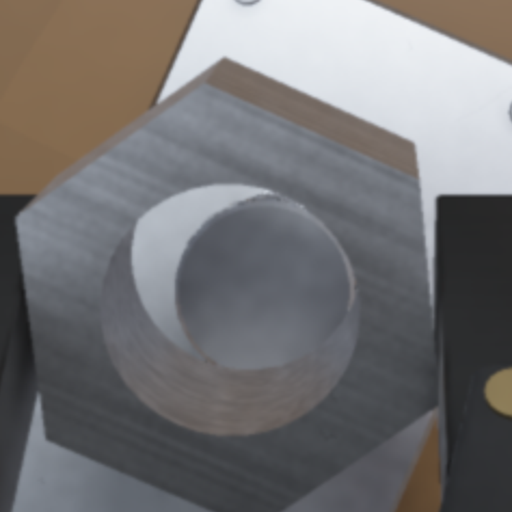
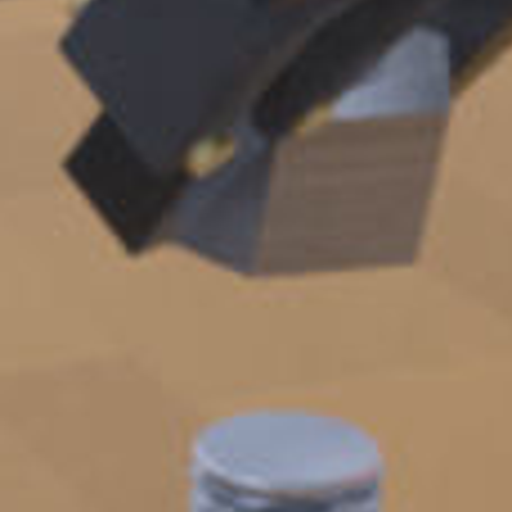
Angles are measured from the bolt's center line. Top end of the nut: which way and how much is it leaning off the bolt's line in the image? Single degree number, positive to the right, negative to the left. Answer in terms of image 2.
8°
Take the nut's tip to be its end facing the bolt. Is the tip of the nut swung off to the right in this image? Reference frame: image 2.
No.
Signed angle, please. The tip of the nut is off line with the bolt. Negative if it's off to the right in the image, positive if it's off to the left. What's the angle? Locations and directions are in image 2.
8°
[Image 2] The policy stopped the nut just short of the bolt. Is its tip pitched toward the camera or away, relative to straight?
Its tip is pitched away from the camera.
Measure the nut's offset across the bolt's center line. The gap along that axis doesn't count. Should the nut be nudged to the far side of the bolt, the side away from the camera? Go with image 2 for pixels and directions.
No
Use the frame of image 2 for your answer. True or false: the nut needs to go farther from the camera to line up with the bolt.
False
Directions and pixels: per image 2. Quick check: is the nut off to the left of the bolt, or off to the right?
It's off to the left.
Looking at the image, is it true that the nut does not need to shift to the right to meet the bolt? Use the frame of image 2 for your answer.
No
